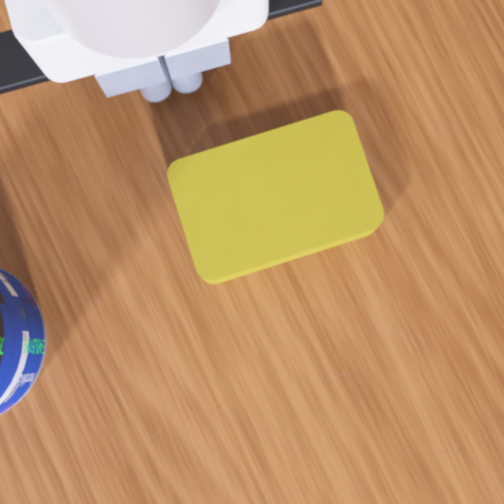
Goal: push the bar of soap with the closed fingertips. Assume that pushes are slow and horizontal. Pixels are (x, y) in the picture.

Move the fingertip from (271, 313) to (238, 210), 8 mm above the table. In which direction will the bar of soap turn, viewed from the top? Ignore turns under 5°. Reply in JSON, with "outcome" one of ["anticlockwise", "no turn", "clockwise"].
{"outcome": "clockwise"}
